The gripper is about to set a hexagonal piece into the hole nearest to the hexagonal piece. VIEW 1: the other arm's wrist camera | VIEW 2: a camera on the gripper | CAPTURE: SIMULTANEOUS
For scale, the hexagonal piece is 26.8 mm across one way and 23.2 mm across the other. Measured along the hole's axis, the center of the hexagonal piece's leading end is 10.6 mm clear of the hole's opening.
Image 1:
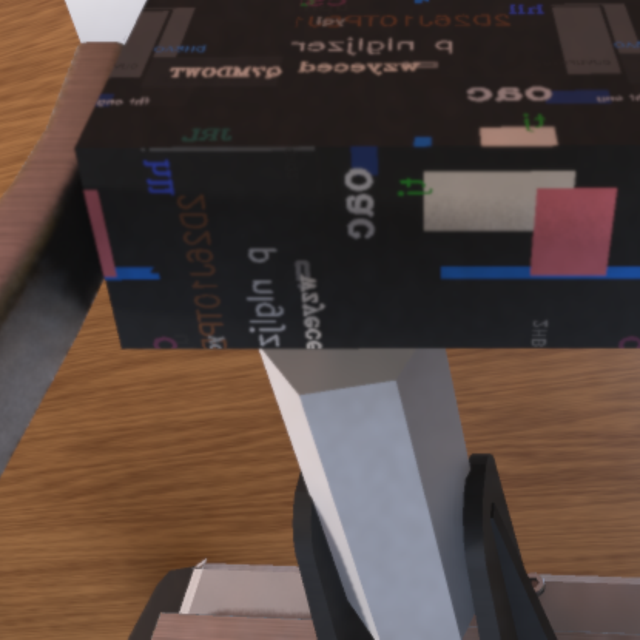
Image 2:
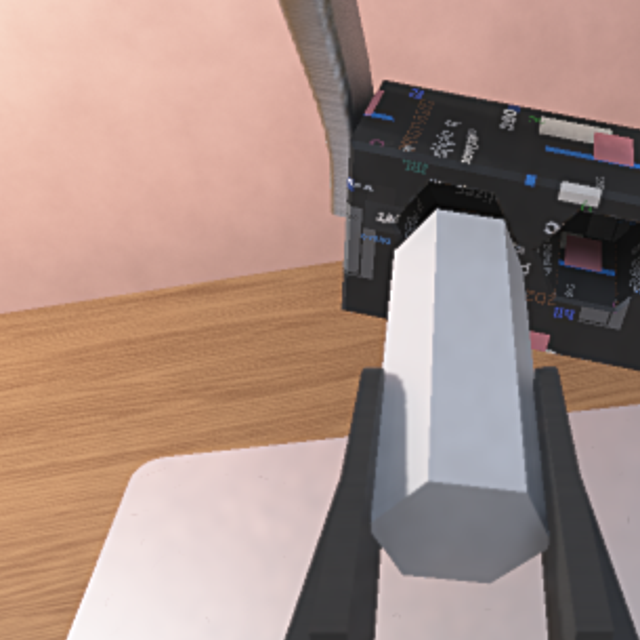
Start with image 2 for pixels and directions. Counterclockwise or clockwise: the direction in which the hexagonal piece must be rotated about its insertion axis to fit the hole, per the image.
counterclockwise
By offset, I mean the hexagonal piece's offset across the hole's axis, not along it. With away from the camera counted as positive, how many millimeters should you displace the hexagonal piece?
2 mm
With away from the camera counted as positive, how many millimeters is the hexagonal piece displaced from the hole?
-2 mm
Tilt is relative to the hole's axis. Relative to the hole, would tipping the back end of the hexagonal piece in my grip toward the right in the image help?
No
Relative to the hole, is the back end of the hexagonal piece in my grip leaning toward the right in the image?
Yes
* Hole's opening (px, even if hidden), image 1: (325, 266)
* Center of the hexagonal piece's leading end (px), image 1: (347, 329)
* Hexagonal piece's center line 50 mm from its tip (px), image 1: (405, 540)
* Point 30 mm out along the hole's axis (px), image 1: (336, 413)
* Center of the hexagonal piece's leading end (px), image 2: (459, 260)
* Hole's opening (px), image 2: (454, 234)
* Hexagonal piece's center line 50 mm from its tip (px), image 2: (460, 458)
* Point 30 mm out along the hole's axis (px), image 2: (428, 325)
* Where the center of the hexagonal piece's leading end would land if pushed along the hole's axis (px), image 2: (466, 231)
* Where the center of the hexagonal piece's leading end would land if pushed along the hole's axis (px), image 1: (343, 273)
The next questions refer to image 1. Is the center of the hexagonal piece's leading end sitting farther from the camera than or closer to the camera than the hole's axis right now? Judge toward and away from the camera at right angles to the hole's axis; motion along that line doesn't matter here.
Closer
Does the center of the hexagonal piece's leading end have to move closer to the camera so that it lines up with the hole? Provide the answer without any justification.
No
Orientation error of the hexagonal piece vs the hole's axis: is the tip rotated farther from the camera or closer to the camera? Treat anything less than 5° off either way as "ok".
ok
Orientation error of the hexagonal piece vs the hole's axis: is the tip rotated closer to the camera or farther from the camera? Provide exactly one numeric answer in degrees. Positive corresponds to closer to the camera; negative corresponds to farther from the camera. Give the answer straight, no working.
-1.1
